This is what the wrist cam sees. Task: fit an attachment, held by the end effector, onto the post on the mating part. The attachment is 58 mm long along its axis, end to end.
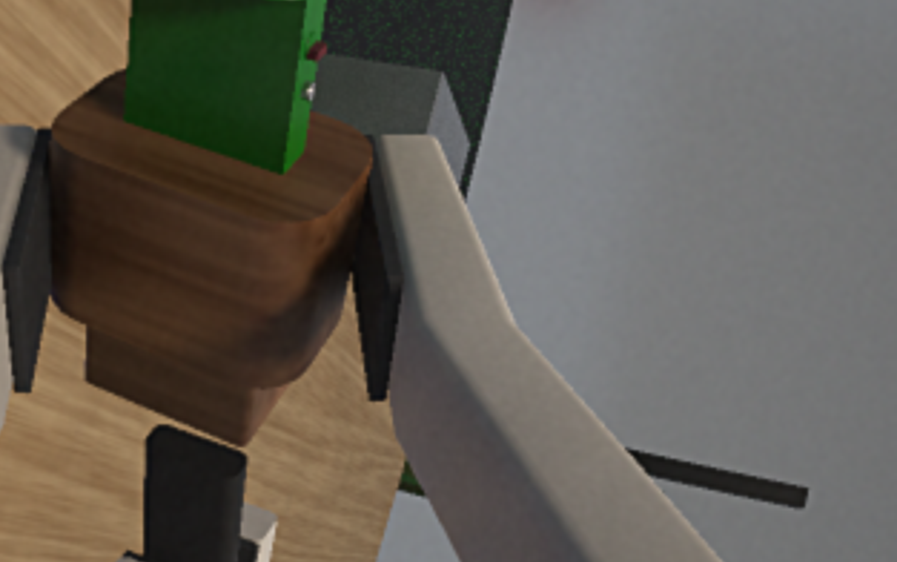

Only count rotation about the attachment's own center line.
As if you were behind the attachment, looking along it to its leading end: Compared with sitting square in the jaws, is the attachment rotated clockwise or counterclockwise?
Clockwise
